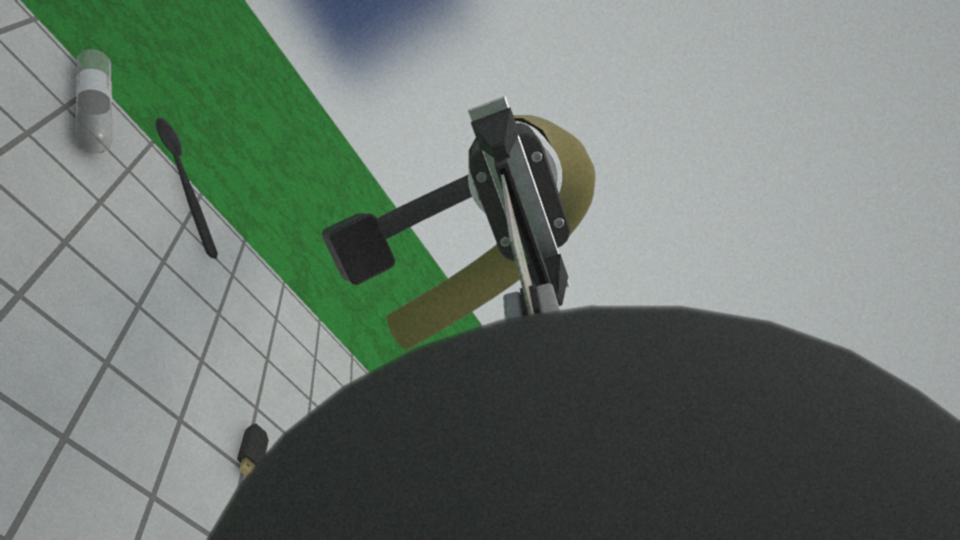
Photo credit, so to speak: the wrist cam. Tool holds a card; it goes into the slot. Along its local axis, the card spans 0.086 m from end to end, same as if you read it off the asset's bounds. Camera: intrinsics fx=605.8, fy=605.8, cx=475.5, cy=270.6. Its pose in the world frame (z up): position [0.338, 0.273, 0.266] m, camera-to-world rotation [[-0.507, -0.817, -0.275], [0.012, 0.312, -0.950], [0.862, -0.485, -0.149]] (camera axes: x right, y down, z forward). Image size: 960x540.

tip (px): (520, 246)
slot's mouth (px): (526, 236)
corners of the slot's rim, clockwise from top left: (499, 169), (505, 167), (552, 299), (546, 301)
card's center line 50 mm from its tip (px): (530, 295)
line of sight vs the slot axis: 15.7°
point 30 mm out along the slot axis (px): (532, 260)
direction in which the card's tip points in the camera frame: [0.02, -0.32, 0.95]
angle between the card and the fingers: 0.0°
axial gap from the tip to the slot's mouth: 11.3 mm
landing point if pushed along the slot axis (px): (519, 238)
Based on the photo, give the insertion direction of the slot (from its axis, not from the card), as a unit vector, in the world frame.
[-0.01, -1.00, 0.03]
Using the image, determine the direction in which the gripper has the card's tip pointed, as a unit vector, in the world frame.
[-0.01, -1.00, 0.03]
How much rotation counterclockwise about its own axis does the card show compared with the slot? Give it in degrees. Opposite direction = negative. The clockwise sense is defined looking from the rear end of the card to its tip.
-5.3
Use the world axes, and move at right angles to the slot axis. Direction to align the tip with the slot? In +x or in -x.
-x
